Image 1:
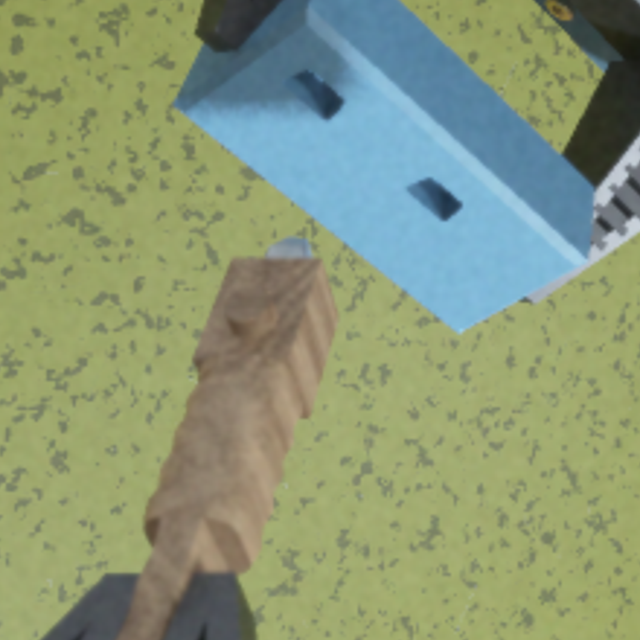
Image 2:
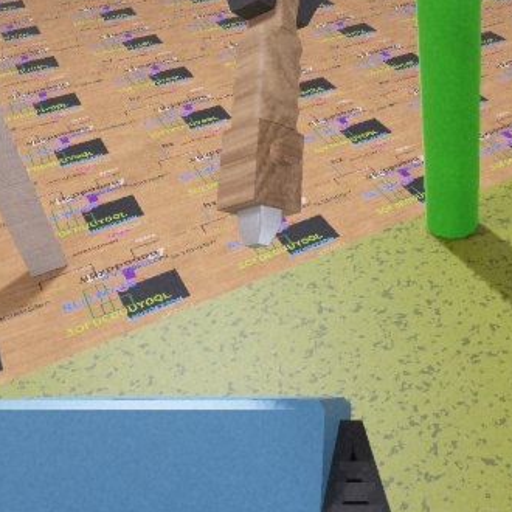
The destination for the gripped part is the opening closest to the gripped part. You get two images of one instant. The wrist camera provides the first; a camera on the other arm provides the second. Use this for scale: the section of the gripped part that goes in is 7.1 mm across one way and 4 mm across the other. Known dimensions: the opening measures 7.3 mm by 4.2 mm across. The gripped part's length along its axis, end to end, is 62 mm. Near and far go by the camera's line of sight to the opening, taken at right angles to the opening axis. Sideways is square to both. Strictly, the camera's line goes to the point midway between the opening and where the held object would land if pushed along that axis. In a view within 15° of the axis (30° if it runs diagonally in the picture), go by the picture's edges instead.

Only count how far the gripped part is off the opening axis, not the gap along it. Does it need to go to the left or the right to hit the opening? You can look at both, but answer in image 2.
right
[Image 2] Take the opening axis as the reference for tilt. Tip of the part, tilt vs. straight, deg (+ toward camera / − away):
2°
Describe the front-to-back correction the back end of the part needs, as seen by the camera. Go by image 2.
Leaning toward the camera
